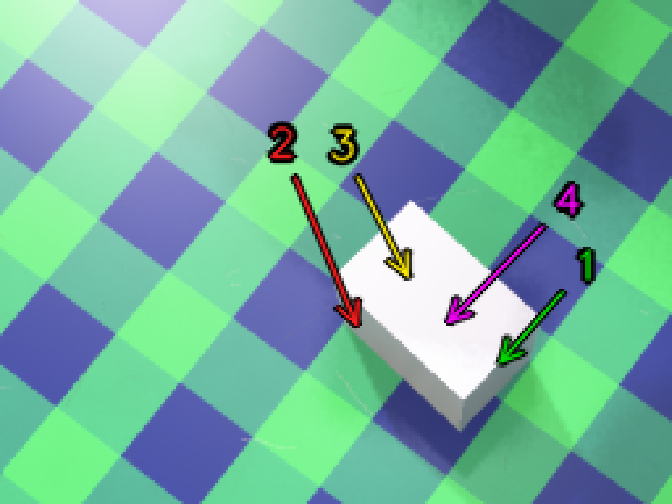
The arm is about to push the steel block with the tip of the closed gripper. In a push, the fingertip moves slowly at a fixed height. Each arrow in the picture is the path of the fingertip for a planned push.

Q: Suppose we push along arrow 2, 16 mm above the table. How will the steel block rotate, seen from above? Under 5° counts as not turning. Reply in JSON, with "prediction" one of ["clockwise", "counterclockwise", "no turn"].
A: {"prediction": "counterclockwise"}
